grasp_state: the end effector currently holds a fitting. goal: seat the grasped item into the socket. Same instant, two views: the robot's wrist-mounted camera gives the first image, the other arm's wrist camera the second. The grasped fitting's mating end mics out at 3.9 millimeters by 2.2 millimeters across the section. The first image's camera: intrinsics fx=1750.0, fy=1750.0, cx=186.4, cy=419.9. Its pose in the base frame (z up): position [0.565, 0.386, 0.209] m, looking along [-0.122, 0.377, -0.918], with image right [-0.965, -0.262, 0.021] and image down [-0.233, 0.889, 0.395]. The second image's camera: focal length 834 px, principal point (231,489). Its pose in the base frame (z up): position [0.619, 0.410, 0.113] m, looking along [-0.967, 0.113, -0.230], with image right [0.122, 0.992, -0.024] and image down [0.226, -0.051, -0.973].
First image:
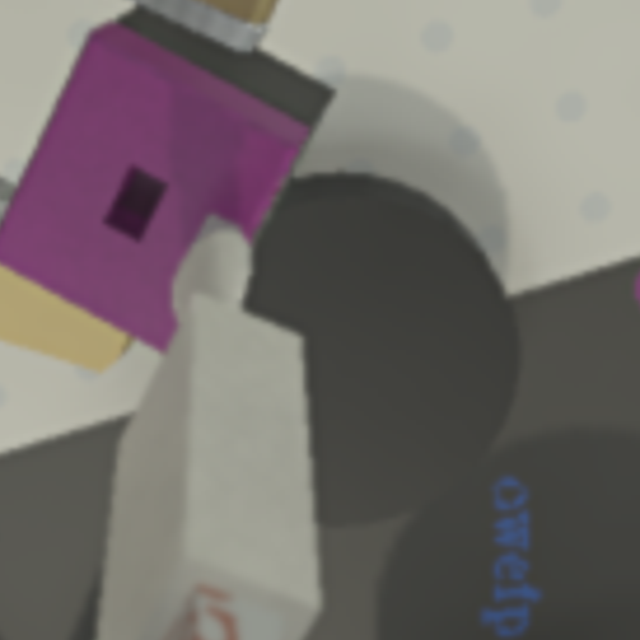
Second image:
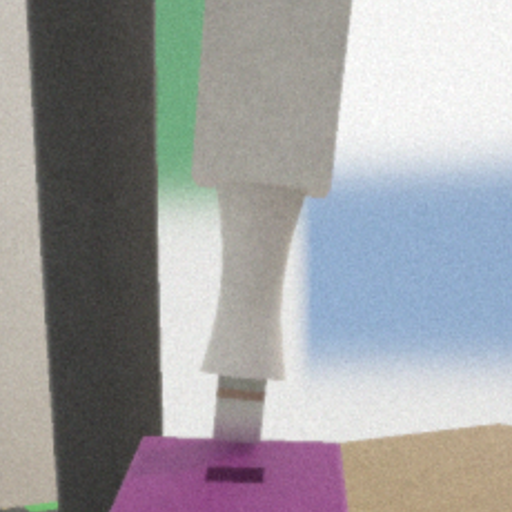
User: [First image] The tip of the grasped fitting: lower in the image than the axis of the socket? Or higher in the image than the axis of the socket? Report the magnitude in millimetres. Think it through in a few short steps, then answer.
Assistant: Tip at (212,245), socket at (135,203)
Gap along the axis ≈ 0.5 mm
Pushed straight in, it lands at (213,243)
Its miss has a component of 35.7 px toward the bottom of the picture
Scale that way ≈ 15.15 px/mm
Offset = 35.7 / 15.15 = 2.4 mm
So: Lower, 2.4 mm
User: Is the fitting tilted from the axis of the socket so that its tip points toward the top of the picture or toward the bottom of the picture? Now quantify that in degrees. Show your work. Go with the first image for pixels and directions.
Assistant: Tip at (212,245)
30 mm back along its center line: (205,491)
If it were straight, that would be at (101,395)
The difference has a component of 96.0 px toward the bottom of the picture
At about 19.13 px/mm, that's 96.0 / 19.13 = 5.0 mm
Its back end leans asin(5.0 / 30) = 10° that way, so its tip points toward the top of the picture
So: Up, 10°
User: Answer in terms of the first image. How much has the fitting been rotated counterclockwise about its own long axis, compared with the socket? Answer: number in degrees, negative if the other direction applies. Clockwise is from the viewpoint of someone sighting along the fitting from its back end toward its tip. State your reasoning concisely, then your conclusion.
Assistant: Across its tip, its midline runs from (196,238) to (228,251)
Matched to the socket, that would run from (196,238) to (227,252)
So it's rolled about 1° counterclockwise
So: 1
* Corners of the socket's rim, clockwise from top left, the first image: (131,163), (169,184), (139,243), (101,222)
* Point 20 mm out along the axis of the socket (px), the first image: (54,285)
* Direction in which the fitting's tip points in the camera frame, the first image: [0.02, -0.49, 0.87]
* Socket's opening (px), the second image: (234,474)
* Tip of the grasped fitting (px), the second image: (236,439)
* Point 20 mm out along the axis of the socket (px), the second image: (236,197)
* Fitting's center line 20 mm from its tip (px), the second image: (261,182)
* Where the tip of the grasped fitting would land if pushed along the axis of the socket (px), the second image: (236,445)
